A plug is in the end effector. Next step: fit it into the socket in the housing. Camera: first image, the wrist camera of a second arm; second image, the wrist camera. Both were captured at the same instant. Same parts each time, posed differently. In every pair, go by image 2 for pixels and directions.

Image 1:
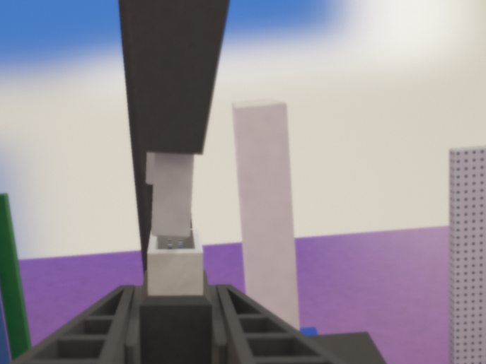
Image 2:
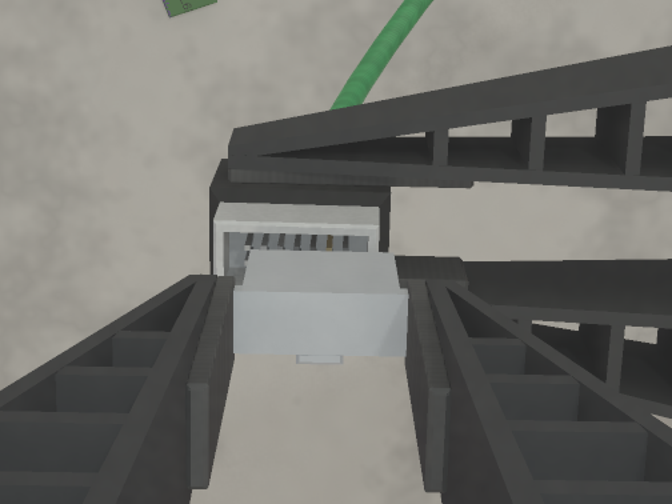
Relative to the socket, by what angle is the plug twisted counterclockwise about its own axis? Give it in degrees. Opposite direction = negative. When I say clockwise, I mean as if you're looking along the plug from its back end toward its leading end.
0
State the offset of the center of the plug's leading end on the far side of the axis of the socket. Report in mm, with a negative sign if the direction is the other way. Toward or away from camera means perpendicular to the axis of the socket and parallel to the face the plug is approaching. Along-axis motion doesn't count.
+0.4
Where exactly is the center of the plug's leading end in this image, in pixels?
(321, 276)
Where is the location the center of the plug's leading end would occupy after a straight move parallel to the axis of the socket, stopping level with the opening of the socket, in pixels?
(322, 268)
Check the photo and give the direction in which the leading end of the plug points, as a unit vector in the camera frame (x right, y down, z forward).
[-0.02, -0.23, 0.97]
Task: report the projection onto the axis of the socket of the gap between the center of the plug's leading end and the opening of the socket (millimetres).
3.0

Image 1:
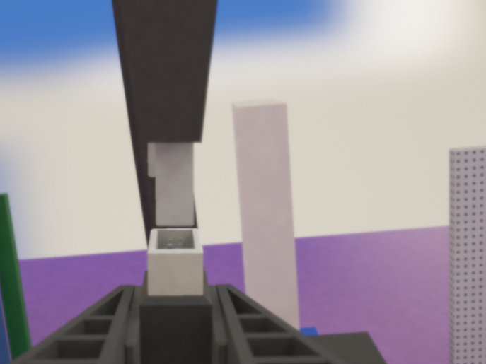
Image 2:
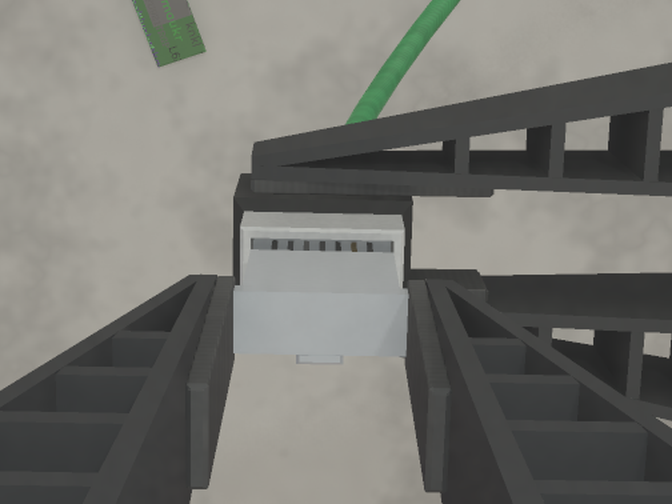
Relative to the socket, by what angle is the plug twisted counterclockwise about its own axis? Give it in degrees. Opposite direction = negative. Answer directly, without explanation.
0
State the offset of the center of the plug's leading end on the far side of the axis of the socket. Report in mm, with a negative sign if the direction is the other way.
0.0
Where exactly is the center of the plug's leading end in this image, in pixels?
(321, 276)
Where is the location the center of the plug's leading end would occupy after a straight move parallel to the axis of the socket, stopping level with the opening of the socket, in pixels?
(321, 267)
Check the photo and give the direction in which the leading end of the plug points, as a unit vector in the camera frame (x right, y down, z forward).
[-0.02, -0.23, 0.97]
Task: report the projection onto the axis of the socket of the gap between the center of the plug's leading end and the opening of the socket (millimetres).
4.0

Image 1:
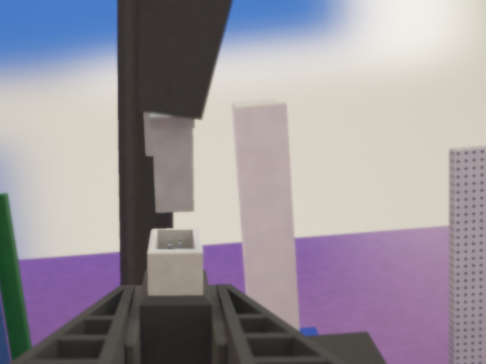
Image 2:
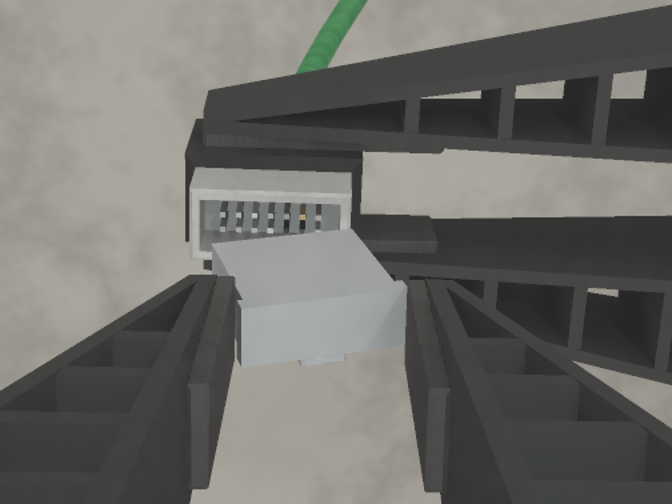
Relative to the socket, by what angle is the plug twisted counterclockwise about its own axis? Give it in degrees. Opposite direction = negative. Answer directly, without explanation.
+1
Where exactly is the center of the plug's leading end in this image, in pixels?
(281, 259)
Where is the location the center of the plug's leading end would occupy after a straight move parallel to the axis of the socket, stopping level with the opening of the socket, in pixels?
(284, 229)
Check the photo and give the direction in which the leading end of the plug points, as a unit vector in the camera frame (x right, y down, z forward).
[-0.33, -0.37, 0.87]
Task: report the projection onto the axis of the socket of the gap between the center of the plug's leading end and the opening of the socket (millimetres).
9.2
